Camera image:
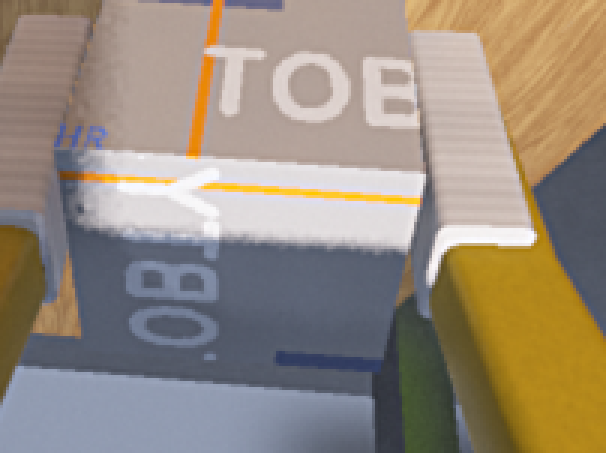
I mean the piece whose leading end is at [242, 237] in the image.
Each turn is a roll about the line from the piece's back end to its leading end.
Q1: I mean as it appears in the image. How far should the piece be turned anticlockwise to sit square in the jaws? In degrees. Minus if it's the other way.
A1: 3
